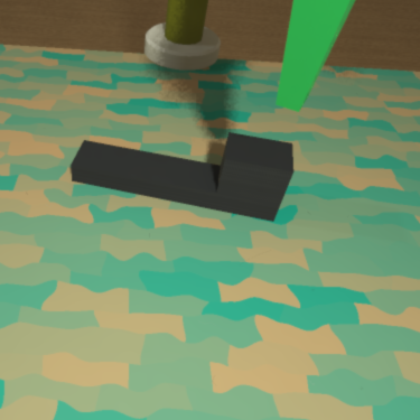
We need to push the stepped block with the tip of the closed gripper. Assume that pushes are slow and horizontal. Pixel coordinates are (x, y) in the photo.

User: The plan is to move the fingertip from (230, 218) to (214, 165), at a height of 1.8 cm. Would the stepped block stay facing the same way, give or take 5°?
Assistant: No.
